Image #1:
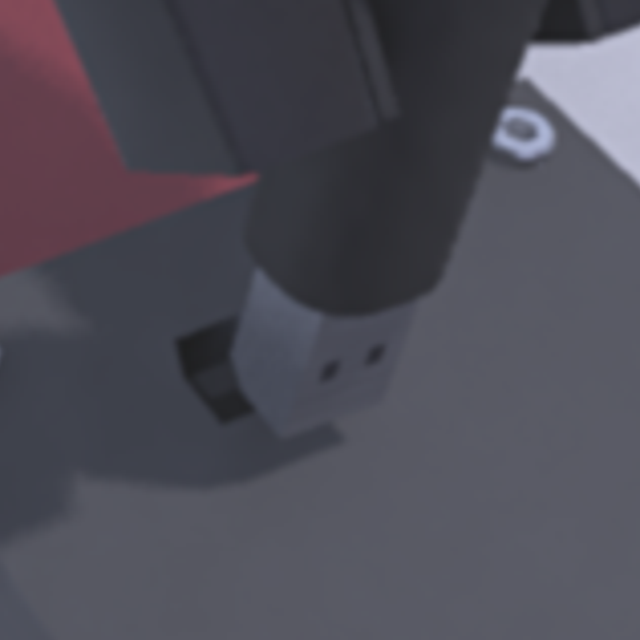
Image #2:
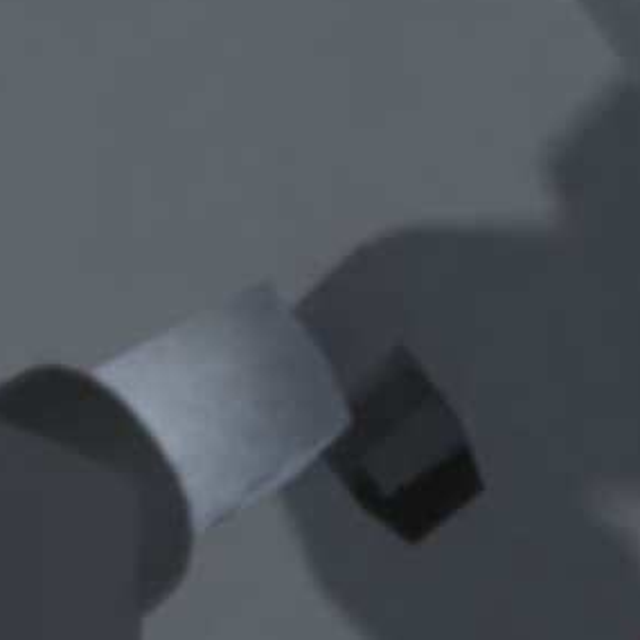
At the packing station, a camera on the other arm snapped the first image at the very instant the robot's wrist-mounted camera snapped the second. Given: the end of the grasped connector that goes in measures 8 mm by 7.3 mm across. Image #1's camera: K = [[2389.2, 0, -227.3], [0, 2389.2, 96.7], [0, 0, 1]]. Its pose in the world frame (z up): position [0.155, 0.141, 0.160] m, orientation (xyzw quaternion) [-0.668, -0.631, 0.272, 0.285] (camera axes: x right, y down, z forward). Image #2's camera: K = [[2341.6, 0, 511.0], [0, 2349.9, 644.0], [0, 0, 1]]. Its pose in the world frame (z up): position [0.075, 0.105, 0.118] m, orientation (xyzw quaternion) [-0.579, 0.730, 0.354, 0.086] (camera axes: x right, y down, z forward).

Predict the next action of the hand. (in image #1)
Swing the grasped connector's back end 4 degrees left and 4 degrees toward the camera, pivoting on its tip. Shift the grasped connector 3.8 mm left and 4.2 mm away from the camera. Then guide it straight in.
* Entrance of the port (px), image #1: (241, 363)
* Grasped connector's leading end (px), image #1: (298, 383)
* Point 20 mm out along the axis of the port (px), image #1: (284, 153)
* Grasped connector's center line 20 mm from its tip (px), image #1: (372, 157)
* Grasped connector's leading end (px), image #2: (277, 384)
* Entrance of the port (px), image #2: (400, 452)
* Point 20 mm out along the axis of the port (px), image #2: (123, 626)
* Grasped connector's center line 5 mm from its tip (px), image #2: (204, 427)
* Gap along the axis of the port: 4.1 mm
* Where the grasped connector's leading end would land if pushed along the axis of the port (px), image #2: (330, 355)
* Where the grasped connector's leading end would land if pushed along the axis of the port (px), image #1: (288, 423)
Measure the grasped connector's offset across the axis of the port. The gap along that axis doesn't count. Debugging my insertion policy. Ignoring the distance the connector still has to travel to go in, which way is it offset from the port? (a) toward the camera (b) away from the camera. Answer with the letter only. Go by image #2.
b
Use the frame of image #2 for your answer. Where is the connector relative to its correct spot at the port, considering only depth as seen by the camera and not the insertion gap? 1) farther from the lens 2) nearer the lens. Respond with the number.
1
